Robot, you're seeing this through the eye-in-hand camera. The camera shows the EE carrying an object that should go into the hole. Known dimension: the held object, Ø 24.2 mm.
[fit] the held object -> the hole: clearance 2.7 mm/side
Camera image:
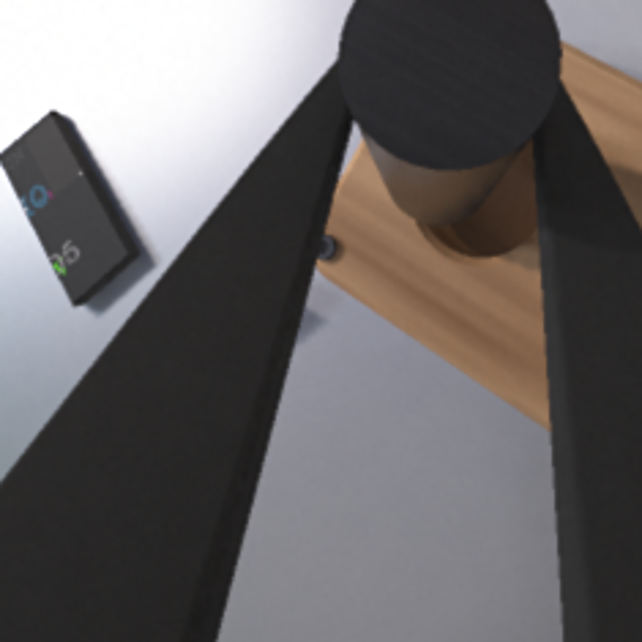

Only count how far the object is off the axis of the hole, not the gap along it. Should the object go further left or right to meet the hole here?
right
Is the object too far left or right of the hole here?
left
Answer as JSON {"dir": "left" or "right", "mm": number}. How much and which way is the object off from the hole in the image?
{"dir": "left", "mm": 8}
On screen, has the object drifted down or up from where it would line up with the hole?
Up
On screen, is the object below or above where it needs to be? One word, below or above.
above
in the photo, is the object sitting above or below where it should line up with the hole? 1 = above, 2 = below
1
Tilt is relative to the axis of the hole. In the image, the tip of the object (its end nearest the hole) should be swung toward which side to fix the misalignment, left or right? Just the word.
right
